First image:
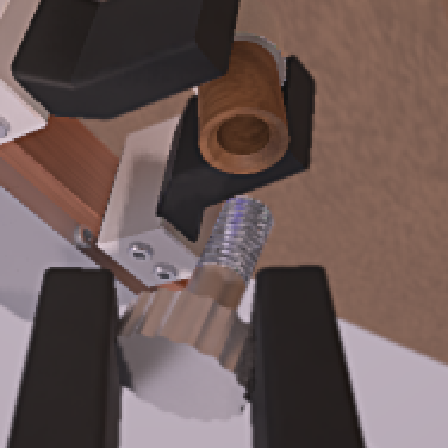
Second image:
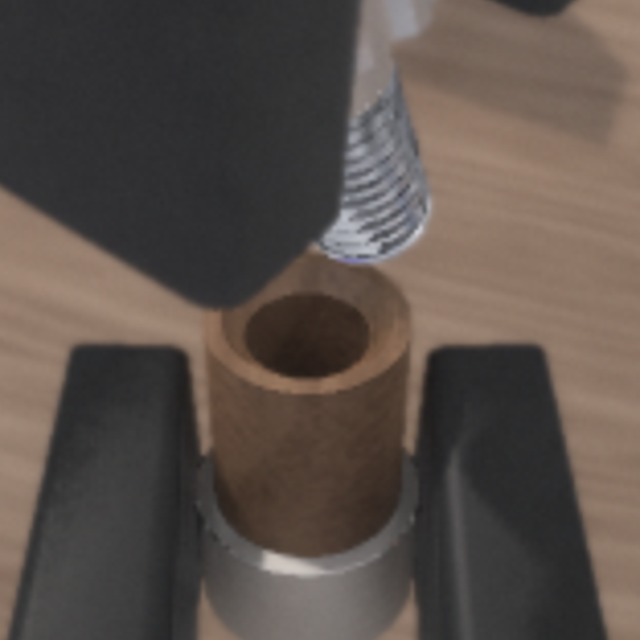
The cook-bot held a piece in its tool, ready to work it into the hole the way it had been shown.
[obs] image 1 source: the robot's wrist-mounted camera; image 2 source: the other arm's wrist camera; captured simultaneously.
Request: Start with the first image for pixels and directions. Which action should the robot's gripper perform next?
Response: Swing the piece's tail end 20.7 degrees right and 3.0 degrees farther from the camera, pivoting on its leading end. Shift the piece 4.4 mm closer to the camera. Then slide it straight in.
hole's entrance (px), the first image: x=244, y=142
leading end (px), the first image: x=249, y=213
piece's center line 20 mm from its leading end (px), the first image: x=204, y=315
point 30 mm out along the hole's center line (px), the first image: x=258, y=297
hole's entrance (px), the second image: x=307, y=318
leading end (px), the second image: x=368, y=213
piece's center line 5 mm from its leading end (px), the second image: x=353, y=165
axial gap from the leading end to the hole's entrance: 11.0 mm
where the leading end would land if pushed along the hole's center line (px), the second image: x=364, y=342
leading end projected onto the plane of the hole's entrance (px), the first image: x=244, y=162
